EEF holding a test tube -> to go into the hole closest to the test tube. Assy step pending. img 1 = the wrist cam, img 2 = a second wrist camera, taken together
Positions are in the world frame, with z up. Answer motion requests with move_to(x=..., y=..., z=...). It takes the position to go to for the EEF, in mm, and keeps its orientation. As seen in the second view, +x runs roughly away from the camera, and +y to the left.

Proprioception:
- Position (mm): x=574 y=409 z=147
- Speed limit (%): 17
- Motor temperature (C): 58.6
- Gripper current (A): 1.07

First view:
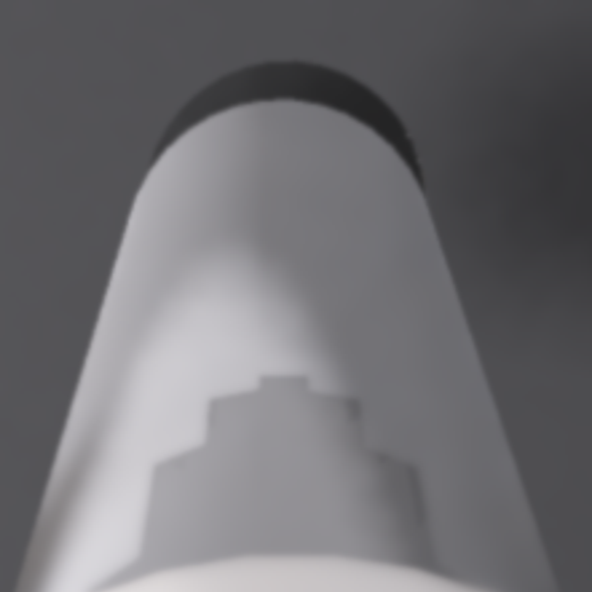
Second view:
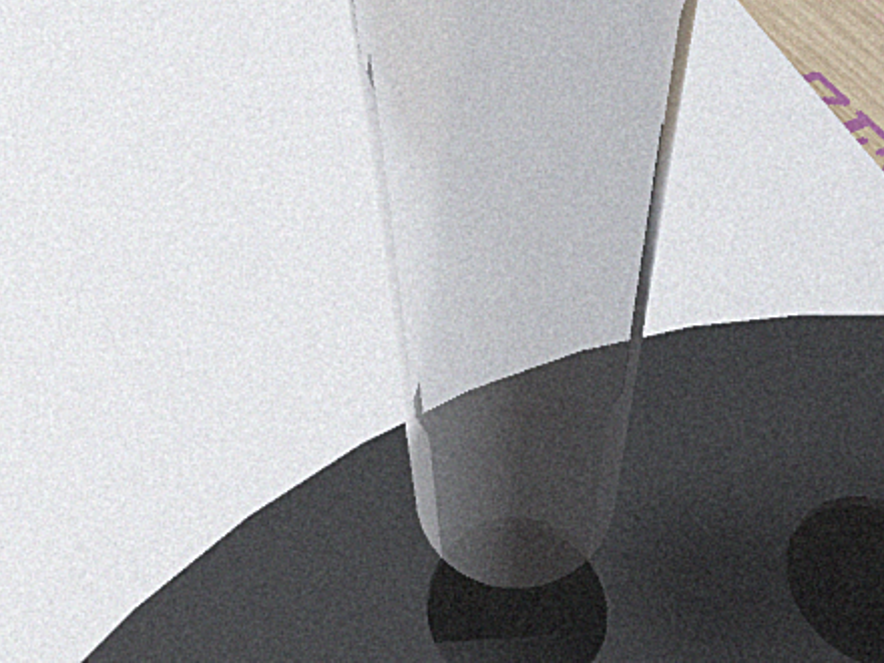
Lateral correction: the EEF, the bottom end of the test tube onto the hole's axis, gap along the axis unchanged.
move_to(x=573, y=408, z=147)
